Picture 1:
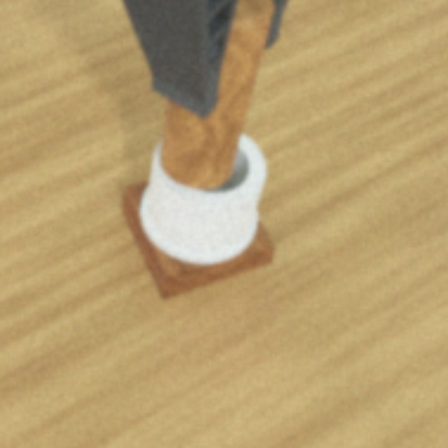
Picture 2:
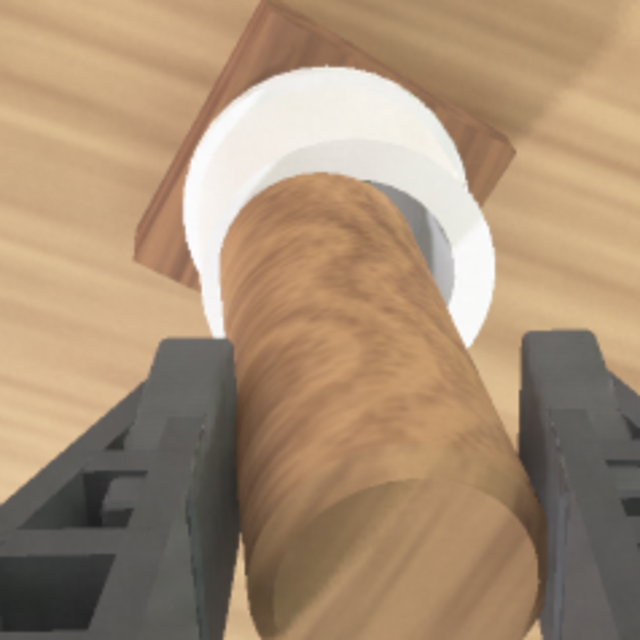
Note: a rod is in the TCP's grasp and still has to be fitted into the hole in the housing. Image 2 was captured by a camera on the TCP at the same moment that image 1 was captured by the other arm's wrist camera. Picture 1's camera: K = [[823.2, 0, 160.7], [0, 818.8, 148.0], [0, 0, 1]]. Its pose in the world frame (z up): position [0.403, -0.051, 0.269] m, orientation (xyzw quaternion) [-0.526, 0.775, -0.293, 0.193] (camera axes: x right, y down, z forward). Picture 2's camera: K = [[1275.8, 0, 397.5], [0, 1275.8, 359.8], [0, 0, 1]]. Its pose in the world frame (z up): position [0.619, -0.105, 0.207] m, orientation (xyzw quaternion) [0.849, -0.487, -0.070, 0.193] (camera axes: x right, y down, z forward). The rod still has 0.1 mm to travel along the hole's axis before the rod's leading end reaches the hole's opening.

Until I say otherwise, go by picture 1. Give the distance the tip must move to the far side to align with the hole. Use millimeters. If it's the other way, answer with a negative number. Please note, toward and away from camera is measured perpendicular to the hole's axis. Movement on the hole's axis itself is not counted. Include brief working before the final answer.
Picture 1: tip at (195, 164), hole at (210, 162)
Picture 2: tip at (317, 262), hole at (350, 282)
Let g be the gap along the axis, d the offset away from picture 1's camera, and s the offset to the right in picture 1
s ≈ -4.9 mm
In picture 1 it looks -1.8 mm out along the axis: 0.69 g + 0.73 d + 0.01 s = -1.8
In picture 2 it looks -3.4 mm across the axis (right is positive): 0.98 d + 0.18 s = -3.4
Solving: g = 0.2 mm, d = -2.6 mm
Final answer: 2.6
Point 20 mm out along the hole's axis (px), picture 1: (218, 123)
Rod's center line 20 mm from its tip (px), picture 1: (203, 125)
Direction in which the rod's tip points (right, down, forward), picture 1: [-0.11, 0.68, 0.72]
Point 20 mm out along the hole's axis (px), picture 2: (371, 345)
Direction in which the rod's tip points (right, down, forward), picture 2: [-0.16, -0.44, 0.88]
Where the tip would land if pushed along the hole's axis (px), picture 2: (317, 261)
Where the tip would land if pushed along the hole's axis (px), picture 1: (195, 165)
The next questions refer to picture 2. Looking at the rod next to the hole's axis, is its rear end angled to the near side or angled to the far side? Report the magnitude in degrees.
0 degrees
